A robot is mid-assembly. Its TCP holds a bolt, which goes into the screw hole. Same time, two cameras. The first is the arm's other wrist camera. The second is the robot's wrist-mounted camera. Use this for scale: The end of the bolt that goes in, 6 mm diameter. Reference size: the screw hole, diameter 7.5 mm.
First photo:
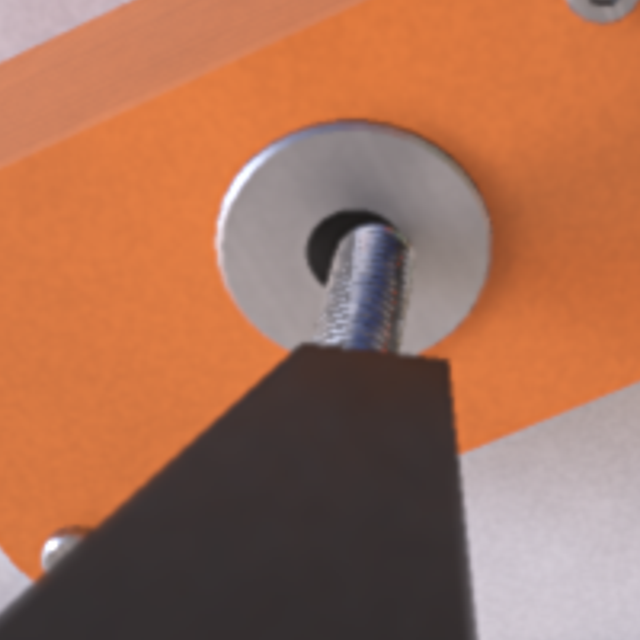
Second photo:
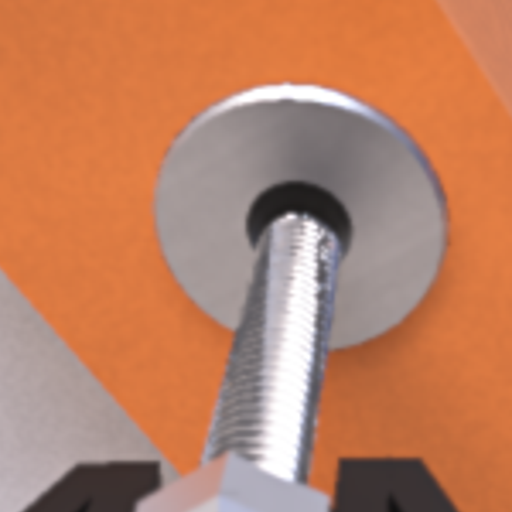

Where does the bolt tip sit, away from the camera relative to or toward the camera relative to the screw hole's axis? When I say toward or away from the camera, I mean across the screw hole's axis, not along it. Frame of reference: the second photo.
Away
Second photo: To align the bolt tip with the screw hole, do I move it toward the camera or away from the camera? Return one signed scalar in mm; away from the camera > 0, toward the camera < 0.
-1.5
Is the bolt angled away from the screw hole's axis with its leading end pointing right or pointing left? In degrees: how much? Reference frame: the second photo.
1° left
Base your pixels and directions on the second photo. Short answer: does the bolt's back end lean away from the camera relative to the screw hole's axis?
No
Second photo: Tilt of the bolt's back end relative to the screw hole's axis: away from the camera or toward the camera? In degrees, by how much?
6° toward
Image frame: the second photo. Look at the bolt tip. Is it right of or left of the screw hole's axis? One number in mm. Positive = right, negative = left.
0.4
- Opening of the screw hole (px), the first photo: (355, 253)
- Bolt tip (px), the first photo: (377, 258)
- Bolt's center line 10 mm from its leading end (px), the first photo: (362, 318)
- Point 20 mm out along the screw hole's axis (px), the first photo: (352, 399)
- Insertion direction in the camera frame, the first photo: [-0.09, -0.54, 0.83]
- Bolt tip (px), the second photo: (299, 252)
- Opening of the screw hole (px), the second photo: (299, 229)
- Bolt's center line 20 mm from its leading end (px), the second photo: (272, 387)
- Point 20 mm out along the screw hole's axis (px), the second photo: (255, 390)
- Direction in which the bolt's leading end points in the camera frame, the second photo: [0.00, -0.49, 0.87]
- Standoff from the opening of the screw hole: 0.5 mm
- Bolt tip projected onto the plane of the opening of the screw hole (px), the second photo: (300, 249)
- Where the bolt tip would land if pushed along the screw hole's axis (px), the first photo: (377, 255)
